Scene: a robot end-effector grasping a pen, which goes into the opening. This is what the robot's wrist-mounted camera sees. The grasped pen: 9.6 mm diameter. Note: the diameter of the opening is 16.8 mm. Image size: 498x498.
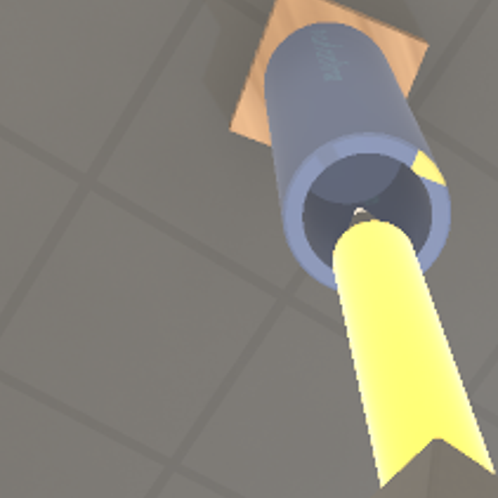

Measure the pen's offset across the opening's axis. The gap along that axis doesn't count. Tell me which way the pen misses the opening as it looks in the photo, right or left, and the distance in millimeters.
Left, 0.8 millimeters

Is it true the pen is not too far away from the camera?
Yes
